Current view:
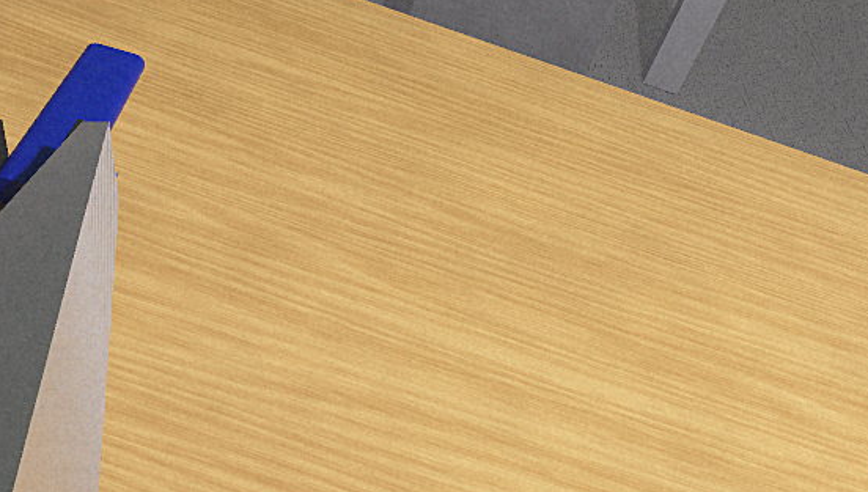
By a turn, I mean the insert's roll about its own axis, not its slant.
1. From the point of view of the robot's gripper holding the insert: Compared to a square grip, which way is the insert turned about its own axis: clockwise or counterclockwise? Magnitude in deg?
Clockwise, 17°

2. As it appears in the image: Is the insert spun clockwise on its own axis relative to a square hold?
Yes

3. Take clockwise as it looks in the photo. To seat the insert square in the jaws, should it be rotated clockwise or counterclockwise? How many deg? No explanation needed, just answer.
Counterclockwise, 17°

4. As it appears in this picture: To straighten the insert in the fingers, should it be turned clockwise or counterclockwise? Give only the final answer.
Counterclockwise
